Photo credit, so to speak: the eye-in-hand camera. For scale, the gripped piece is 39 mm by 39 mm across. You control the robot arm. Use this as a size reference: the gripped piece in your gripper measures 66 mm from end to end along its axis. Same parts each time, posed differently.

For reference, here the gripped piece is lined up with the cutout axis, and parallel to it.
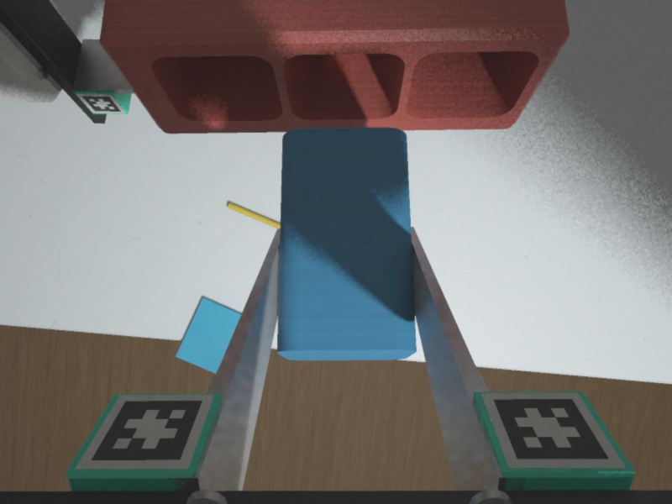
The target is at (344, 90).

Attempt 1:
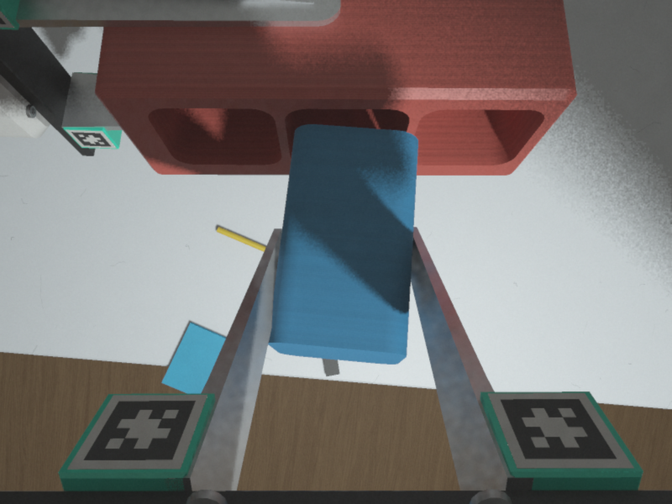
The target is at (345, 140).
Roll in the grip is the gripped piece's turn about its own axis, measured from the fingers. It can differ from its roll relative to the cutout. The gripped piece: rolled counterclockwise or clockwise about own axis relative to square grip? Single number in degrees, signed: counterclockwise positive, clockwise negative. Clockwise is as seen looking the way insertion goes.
0
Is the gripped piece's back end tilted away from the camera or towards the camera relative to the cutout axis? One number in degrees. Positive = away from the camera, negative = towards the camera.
-1
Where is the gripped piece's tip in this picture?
(355, 157)
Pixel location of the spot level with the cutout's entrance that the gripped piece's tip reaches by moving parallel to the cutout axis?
(355, 138)
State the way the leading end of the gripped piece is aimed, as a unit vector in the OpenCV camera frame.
[0.09, -0.96, 0.28]

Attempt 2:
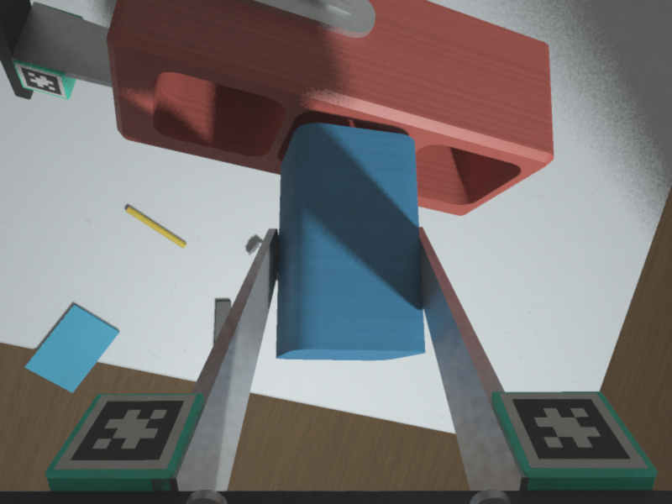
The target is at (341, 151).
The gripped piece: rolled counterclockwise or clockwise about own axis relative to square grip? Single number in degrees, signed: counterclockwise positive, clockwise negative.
-17
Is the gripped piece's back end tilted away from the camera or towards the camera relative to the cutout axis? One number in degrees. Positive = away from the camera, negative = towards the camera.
2
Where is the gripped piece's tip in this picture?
(344, 156)
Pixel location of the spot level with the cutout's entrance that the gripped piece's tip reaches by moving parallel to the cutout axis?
(345, 144)
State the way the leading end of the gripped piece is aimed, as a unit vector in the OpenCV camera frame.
[0.00, -0.96, 0.27]

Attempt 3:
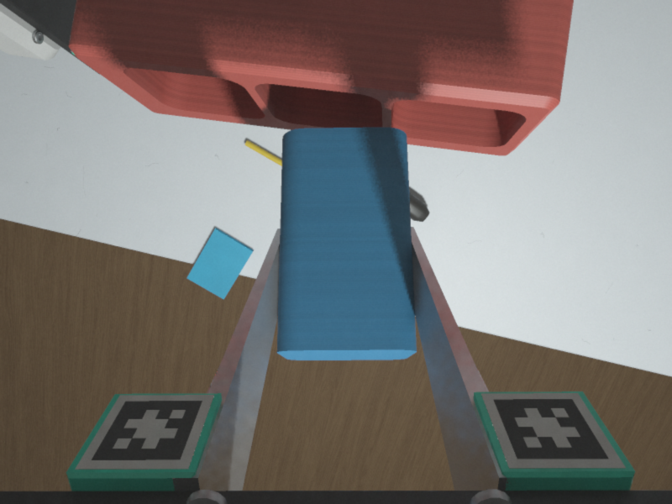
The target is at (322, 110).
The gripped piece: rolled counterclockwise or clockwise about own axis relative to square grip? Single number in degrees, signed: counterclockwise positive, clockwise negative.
0
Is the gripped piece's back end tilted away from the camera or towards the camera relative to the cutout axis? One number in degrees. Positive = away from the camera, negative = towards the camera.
-14
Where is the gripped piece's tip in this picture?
(344, 156)
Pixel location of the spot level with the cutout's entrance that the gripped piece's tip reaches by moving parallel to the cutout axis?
(350, 117)
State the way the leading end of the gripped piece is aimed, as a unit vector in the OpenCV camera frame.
[0.00, -0.96, 0.27]

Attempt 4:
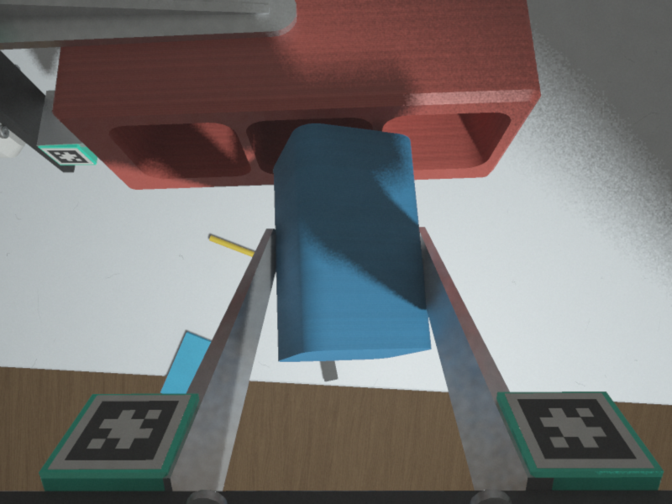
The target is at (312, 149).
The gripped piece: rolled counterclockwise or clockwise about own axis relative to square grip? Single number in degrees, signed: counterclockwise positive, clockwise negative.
-20
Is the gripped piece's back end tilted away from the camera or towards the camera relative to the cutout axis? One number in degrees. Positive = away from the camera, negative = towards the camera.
0
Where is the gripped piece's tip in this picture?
(339, 156)
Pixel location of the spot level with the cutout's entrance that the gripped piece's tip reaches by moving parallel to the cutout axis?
(338, 148)
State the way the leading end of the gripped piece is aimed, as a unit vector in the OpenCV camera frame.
[-0.05, -0.96, 0.27]

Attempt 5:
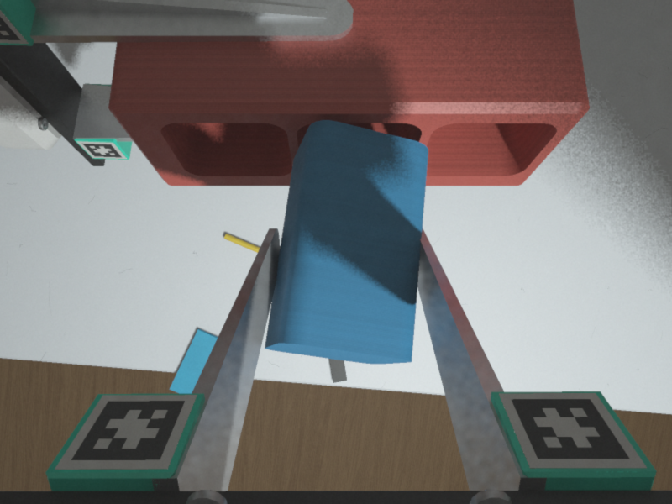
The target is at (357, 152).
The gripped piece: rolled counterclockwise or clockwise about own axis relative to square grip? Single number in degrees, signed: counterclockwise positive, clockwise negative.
-16
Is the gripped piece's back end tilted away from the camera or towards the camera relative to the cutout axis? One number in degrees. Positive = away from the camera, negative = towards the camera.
0
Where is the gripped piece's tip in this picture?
(357, 156)
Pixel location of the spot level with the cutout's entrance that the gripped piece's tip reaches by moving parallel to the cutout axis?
(357, 148)
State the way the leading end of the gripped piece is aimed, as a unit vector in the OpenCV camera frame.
[0.12, -0.96, 0.26]

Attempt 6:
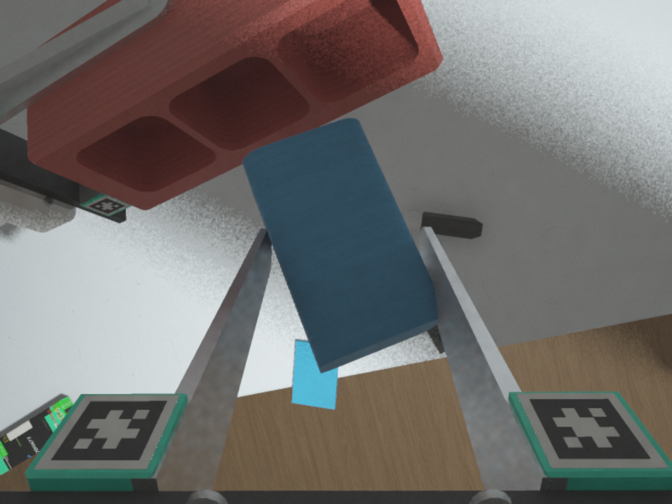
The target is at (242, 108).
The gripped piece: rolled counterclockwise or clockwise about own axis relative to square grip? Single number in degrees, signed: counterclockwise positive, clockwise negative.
-3
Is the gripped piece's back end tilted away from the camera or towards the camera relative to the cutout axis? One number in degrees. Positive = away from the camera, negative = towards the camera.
5
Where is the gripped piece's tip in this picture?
(303, 162)
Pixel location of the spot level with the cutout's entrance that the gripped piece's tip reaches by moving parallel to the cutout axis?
(288, 98)
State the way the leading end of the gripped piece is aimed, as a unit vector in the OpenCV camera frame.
[-0.37, -0.89, 0.25]

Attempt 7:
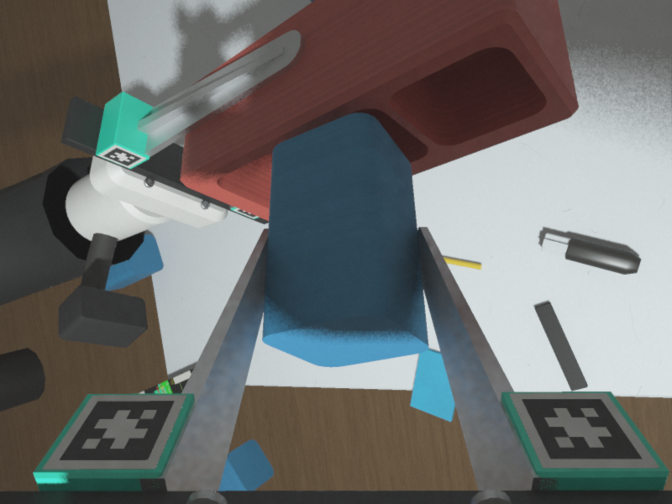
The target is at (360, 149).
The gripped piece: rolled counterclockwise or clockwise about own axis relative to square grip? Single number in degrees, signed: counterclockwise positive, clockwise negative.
29
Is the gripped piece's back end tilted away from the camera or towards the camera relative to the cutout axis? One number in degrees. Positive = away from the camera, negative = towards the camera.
-7
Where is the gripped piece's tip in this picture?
(343, 161)
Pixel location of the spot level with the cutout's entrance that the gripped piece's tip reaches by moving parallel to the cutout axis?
(343, 139)
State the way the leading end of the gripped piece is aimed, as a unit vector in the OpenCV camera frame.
[-0.01, -0.89, 0.46]
